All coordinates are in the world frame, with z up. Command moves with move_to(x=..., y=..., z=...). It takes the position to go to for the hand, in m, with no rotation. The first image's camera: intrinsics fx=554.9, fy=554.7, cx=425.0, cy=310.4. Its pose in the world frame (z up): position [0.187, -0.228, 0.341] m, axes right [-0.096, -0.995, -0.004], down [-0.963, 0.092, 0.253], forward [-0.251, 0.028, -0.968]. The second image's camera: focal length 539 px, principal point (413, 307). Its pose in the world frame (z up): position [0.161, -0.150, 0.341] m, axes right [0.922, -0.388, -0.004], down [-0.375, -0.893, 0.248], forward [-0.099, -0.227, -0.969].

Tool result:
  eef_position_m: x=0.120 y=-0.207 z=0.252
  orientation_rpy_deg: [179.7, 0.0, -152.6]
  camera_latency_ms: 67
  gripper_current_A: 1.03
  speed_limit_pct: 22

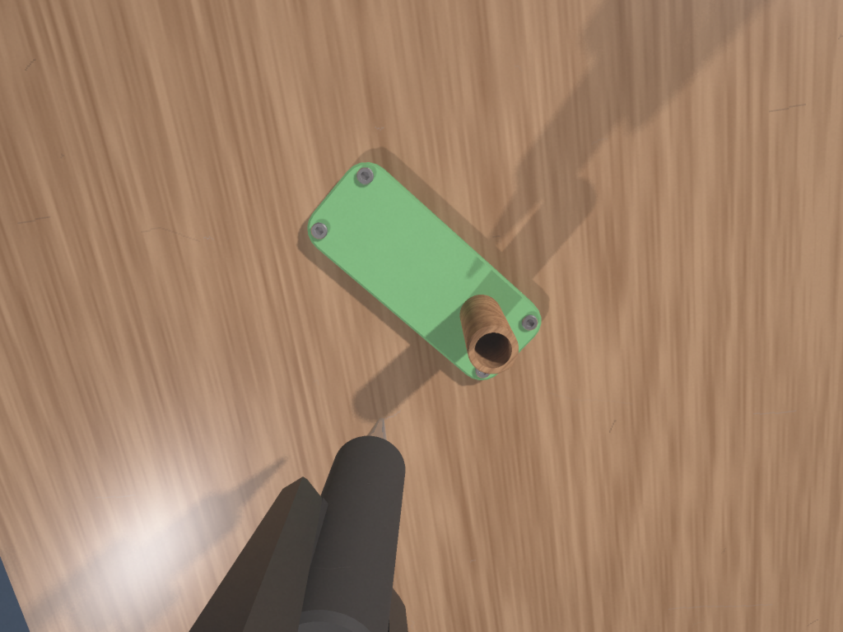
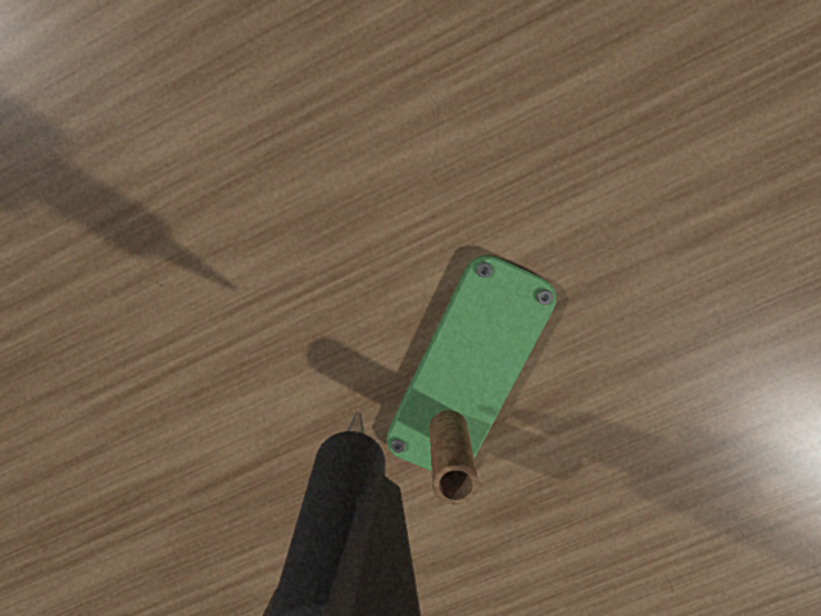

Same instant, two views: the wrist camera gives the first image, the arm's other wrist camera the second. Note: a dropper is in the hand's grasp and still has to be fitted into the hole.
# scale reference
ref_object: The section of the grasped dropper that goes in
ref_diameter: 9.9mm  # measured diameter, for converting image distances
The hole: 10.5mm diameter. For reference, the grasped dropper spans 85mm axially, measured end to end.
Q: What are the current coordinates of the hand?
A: x=0.120 y=-0.207 z=0.252
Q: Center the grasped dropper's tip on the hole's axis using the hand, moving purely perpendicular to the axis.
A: move_to(x=0.138, y=-0.241, z=0.252)
